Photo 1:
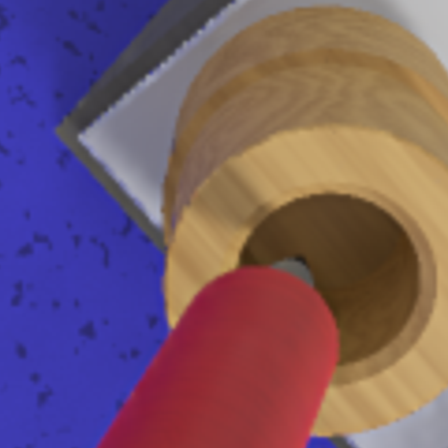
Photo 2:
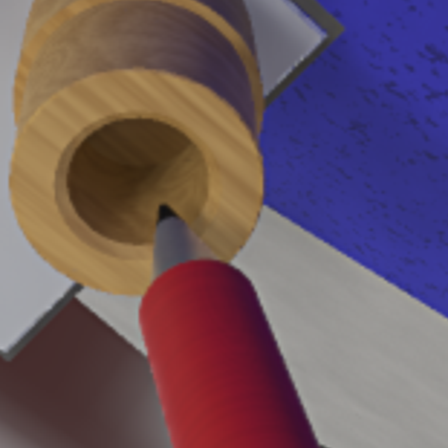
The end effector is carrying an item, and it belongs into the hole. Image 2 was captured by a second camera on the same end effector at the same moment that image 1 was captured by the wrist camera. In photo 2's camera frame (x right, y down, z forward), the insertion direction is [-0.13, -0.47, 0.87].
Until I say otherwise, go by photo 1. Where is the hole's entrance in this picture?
(327, 286)
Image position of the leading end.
(299, 262)
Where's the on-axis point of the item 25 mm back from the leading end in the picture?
(267, 324)
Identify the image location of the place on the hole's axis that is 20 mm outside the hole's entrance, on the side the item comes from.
(330, 344)
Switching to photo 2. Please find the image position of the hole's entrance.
(138, 188)
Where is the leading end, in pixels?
(163, 208)
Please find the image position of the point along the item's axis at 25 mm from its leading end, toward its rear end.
(190, 288)
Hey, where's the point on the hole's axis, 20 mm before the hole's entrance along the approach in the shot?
(137, 248)
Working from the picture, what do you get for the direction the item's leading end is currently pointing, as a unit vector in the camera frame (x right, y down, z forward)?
[-0.27, -0.48, 0.83]
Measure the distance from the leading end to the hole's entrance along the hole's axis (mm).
1
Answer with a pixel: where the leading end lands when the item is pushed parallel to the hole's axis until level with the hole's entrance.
(163, 205)
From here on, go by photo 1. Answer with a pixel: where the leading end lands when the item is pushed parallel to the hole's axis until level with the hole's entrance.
(299, 259)
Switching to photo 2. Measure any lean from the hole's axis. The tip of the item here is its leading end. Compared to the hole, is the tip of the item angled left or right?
Left.
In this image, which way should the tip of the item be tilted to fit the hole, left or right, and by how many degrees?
Right, 8 degrees
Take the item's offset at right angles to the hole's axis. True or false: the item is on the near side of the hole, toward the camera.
False
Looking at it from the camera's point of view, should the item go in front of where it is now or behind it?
front
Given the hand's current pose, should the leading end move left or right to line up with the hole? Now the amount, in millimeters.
4 mm left
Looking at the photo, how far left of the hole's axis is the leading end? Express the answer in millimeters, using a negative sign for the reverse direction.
-4
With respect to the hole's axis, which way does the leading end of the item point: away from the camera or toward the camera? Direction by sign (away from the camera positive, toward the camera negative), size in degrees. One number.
-1
